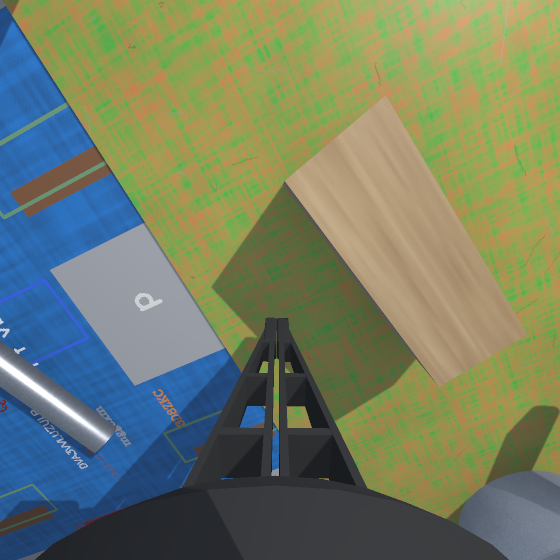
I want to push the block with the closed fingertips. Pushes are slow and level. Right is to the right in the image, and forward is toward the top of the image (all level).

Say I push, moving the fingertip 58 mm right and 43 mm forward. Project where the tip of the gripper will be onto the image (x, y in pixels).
(385, 252)

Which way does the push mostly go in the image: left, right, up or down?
right

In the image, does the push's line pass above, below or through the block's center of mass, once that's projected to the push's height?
Through it

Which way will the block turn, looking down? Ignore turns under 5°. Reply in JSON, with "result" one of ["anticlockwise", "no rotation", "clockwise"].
{"result": "no rotation"}
